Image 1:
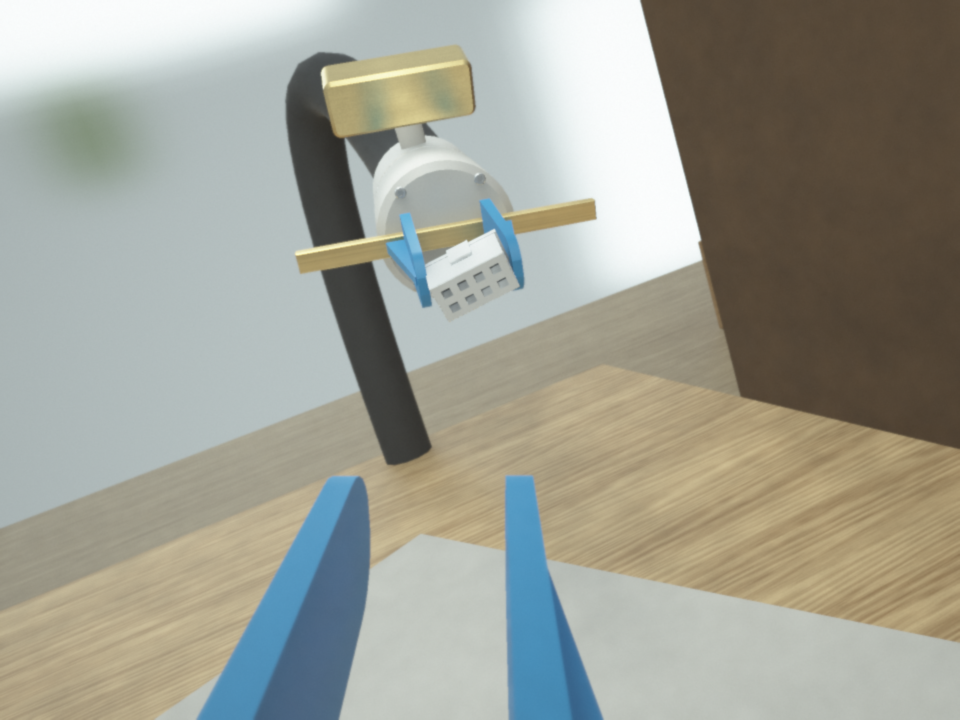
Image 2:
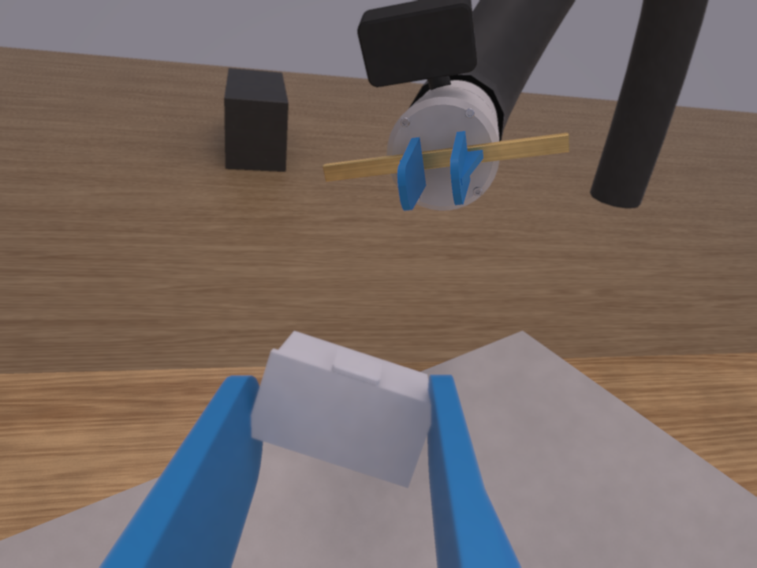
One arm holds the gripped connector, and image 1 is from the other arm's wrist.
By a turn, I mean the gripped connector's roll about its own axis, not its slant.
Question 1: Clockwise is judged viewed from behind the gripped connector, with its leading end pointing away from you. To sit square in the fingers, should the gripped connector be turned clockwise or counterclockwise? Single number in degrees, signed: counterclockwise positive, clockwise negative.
19

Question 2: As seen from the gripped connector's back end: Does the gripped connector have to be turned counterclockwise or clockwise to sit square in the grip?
counterclockwise

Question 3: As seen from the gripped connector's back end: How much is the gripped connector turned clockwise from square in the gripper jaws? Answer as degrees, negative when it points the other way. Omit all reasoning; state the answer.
19

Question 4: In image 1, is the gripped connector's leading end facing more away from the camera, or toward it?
toward

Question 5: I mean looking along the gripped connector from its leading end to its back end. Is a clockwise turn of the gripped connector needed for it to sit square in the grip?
yes
